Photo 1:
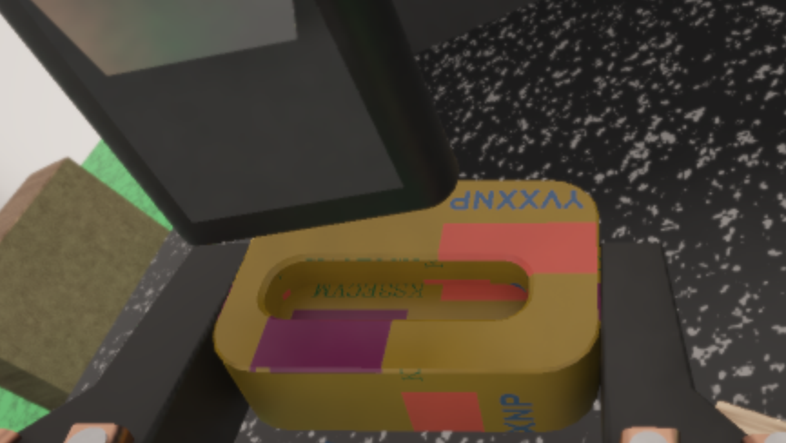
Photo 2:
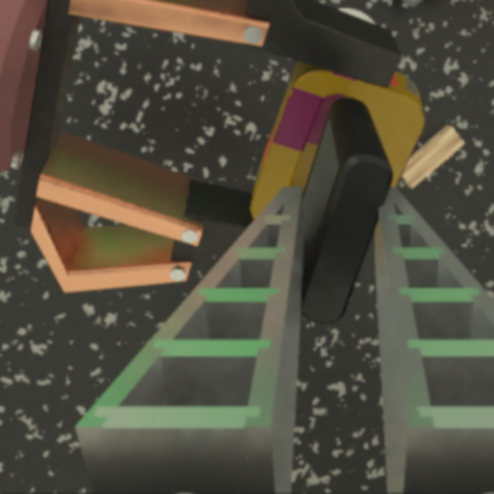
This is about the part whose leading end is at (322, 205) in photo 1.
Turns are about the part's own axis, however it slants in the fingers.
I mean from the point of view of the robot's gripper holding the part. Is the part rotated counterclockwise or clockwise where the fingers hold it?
clockwise
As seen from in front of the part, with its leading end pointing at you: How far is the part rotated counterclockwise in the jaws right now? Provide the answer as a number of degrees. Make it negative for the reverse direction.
17
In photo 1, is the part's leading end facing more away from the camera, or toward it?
away
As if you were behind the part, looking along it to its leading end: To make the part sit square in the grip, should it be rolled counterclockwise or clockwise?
counterclockwise
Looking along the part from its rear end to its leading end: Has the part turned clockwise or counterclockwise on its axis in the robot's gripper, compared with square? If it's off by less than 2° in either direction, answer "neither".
clockwise
